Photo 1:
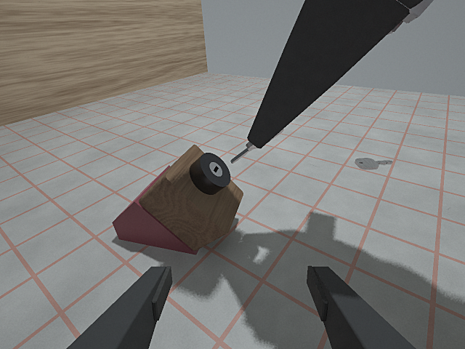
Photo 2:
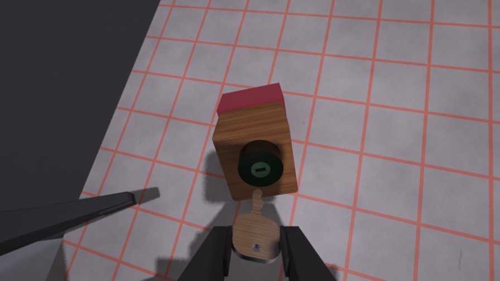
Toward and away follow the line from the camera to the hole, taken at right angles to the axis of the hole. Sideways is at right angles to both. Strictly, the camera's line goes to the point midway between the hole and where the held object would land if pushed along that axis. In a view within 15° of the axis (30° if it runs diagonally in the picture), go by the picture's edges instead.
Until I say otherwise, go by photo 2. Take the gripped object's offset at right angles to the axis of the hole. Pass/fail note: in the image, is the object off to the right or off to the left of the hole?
Off to the left

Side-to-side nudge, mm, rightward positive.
1.7 mm

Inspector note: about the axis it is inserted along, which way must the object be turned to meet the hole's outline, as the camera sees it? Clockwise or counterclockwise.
counterclockwise

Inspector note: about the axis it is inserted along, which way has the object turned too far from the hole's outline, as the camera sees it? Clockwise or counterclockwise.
clockwise

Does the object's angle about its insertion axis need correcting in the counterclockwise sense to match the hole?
Yes.

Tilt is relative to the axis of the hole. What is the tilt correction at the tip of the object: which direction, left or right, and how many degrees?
Left, 3°

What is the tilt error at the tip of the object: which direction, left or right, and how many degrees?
Right, 3°

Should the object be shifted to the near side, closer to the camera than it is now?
Yes
